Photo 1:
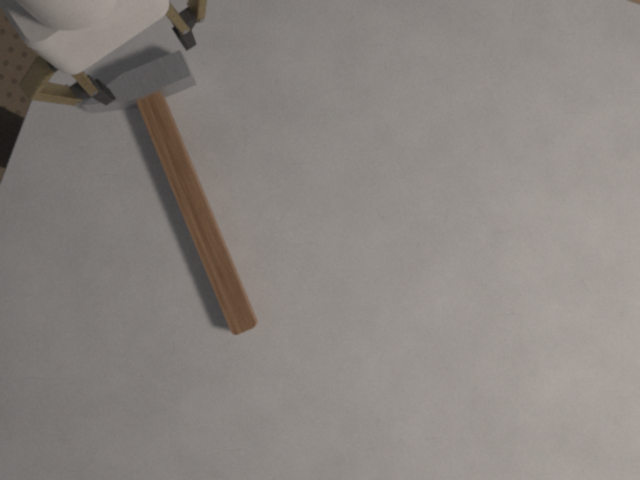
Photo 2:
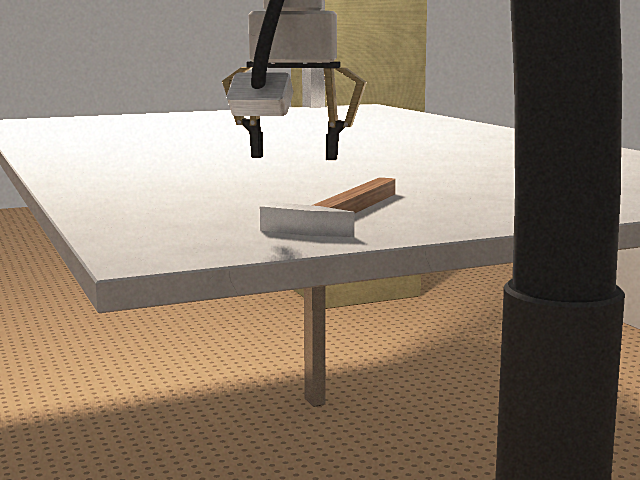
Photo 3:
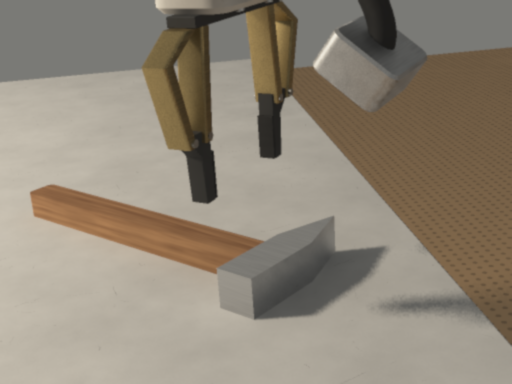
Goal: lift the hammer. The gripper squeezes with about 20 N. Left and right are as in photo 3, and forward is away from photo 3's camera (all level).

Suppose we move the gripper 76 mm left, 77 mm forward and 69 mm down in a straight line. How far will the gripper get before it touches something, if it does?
All the way
